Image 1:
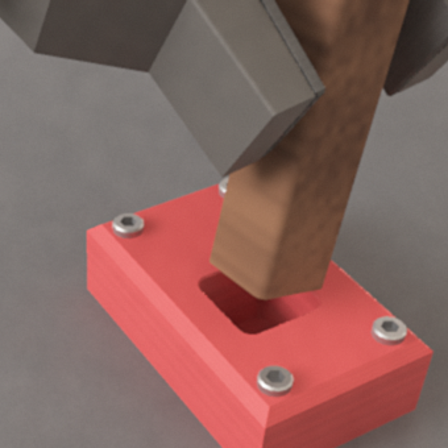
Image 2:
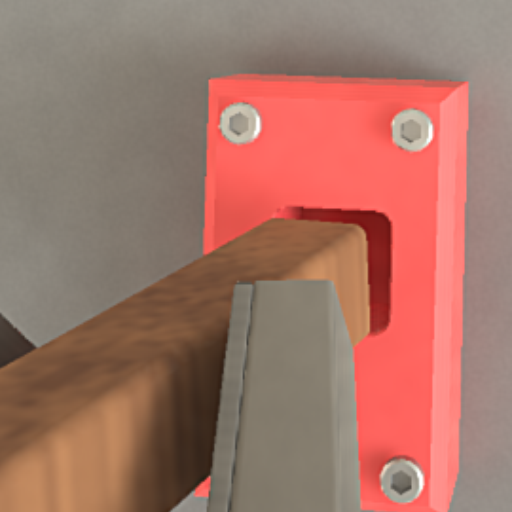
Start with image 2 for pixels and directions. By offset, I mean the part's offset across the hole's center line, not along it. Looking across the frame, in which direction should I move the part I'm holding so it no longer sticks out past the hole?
To the right.
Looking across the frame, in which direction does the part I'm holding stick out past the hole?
To the left.
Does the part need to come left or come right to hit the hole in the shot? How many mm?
Right, 1 mm
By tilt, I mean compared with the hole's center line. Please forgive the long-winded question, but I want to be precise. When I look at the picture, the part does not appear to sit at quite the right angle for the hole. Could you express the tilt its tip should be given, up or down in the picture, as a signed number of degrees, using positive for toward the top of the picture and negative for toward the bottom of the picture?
-6°
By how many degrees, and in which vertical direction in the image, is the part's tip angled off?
6° up
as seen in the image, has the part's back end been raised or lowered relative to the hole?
it's been lowered.
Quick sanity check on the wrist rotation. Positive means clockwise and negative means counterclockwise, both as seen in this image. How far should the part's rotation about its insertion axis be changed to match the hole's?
2°
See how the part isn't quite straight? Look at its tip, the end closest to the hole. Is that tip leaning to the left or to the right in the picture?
Right
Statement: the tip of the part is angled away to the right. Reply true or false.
true
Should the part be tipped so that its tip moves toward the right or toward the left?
Its tip should move toward the left.
